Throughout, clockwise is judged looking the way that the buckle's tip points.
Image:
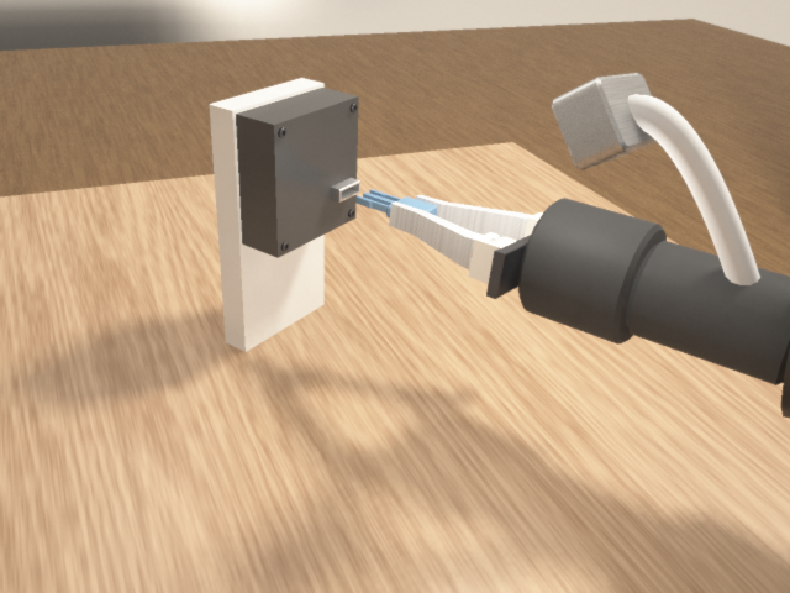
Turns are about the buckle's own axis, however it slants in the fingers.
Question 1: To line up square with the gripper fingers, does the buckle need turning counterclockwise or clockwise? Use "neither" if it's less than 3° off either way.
Clockwise
